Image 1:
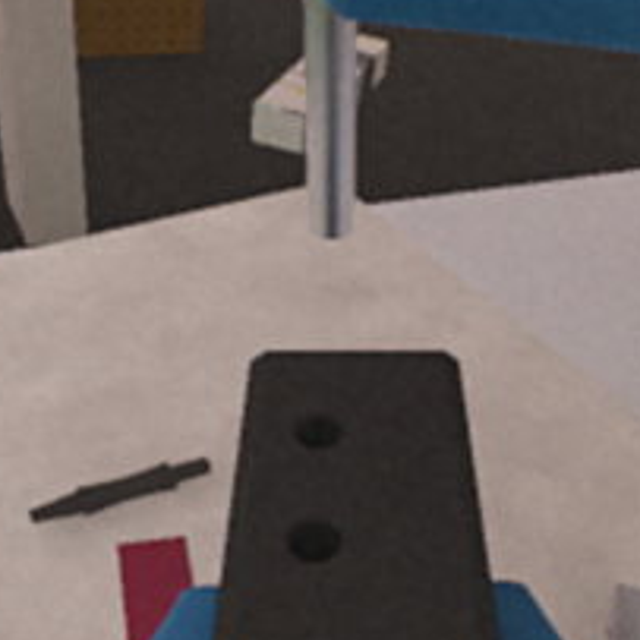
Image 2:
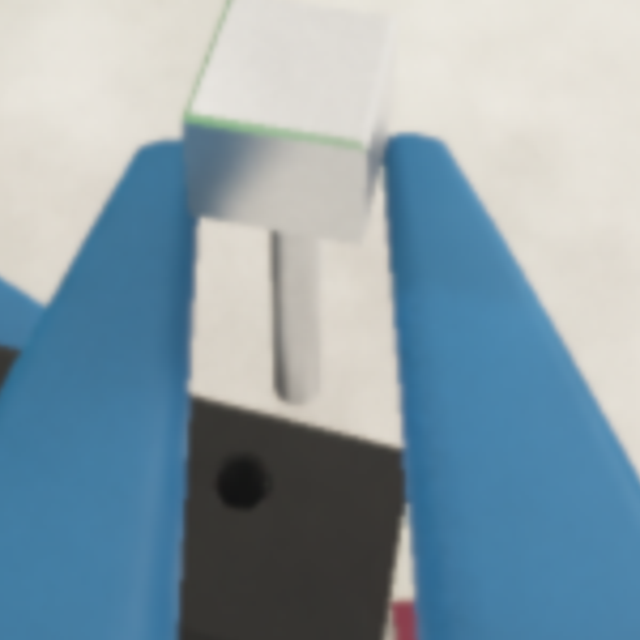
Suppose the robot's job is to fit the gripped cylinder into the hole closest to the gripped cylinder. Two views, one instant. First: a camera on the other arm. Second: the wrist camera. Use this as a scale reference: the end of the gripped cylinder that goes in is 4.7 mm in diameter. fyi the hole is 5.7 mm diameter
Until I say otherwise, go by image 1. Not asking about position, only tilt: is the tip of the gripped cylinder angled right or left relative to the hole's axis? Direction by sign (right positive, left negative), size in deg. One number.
-1
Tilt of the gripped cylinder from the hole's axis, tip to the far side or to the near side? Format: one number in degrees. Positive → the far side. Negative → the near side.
6
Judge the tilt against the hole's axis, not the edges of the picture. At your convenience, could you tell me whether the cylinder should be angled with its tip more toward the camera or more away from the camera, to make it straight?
Toward
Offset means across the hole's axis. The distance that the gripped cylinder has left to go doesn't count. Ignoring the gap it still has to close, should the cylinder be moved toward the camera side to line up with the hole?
Yes
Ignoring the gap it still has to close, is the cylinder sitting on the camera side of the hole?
No
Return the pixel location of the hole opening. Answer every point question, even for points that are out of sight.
(319, 430)
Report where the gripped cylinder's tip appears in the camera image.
(330, 226)
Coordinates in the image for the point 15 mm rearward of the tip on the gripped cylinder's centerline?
(330, 93)
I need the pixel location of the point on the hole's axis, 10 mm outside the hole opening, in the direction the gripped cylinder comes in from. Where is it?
(317, 361)
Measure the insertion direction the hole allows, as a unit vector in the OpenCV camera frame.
[-0.03, 0.78, 0.62]
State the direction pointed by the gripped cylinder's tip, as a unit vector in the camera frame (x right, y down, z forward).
[-0.05, 0.71, 0.70]
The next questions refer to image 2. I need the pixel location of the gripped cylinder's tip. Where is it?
(297, 382)
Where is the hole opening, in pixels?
(242, 482)
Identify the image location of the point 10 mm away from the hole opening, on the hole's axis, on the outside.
(250, 435)
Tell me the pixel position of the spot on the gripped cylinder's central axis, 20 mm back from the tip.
(296, 257)
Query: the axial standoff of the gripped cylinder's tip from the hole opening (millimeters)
24.8
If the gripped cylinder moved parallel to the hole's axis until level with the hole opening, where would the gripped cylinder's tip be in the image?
(272, 506)
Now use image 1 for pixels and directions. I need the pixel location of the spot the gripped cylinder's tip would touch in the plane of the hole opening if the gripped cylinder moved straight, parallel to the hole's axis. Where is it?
(335, 409)
